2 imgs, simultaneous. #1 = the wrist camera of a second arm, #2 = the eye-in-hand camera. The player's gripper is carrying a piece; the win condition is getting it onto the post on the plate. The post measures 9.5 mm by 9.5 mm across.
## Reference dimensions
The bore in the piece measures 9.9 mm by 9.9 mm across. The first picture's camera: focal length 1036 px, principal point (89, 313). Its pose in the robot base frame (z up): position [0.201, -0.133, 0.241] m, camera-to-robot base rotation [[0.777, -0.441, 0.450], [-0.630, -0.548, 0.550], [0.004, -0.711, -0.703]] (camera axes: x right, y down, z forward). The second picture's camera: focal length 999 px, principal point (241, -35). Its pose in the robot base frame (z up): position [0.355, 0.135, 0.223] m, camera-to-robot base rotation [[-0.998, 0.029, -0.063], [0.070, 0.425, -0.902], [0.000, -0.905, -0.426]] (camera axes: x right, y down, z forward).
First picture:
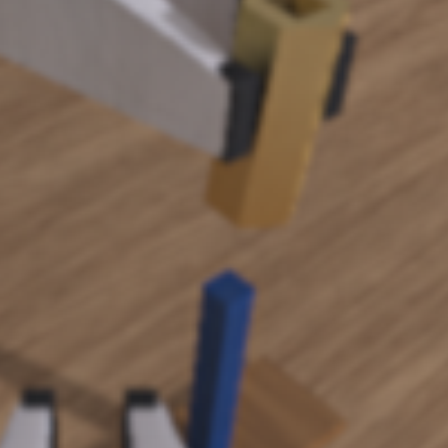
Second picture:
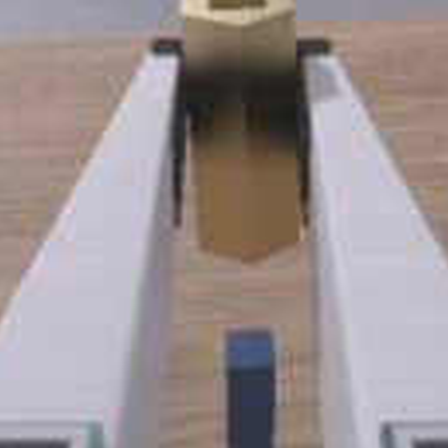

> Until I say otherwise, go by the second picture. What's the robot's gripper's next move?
Tilt the piece's top 3° right and 3° toward the camera, pivoting on its lower end. Shift the piece 1 mm right and 3 mm toward the camera. Then guide it straight on.
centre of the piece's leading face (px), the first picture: (251, 200)
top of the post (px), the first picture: (228, 286)
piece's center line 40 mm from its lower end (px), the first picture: (287, 40)
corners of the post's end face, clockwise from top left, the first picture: (201, 284), (229, 267), (256, 288), (228, 305)
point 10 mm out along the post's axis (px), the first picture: (233, 255)
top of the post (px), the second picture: (250, 347)
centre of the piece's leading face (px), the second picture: (247, 228)
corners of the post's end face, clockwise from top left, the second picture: (225, 331), (271, 328), (276, 365), (228, 367)
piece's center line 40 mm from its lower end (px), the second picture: (238, 40)
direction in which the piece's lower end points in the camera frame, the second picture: [0.04, 0.92, 0.38]
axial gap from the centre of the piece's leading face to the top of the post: 28 mm
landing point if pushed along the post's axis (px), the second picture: (247, 337)
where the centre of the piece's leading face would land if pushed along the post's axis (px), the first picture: (238, 291)
